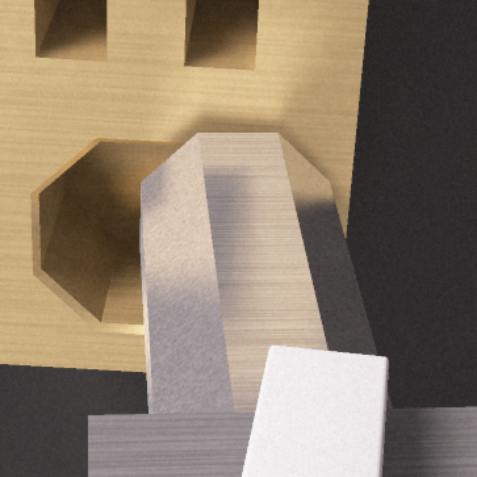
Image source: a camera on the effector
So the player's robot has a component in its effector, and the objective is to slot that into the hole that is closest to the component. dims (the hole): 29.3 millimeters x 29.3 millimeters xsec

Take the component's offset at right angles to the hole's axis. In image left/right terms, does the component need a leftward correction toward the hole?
Yes
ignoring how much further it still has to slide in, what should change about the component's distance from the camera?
make it farther
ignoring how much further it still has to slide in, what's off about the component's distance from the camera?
it's too close
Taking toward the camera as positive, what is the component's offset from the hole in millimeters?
7.5 mm
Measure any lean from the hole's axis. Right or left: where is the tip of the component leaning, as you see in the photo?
left
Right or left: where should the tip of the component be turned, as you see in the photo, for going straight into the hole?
right
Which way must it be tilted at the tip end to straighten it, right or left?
right
